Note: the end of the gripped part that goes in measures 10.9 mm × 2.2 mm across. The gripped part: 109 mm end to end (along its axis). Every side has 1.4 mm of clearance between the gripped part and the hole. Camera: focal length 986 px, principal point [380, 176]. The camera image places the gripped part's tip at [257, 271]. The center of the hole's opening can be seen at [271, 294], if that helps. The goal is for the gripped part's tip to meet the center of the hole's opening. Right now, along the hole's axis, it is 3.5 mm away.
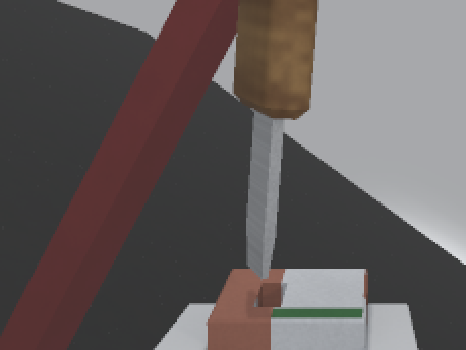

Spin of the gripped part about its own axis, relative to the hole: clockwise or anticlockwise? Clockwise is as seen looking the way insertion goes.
anticlockwise

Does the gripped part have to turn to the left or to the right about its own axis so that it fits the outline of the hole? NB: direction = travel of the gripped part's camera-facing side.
left

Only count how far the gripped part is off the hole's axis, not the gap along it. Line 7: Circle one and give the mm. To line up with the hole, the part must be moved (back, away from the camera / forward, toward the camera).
Forward, toward the camera, 3.1 mm

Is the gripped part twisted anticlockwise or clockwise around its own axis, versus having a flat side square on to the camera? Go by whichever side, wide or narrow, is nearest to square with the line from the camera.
anticlockwise

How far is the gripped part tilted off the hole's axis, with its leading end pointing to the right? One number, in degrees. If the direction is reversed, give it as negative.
-6

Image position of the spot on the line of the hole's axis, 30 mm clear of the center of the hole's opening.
[267, 135]

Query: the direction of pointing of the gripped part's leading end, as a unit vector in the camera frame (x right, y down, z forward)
[-0.09, 0.98, 0.19]

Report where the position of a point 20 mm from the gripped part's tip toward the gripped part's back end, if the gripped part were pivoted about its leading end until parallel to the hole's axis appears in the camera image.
[254, 167]

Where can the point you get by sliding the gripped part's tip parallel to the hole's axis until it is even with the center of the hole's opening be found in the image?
[257, 289]
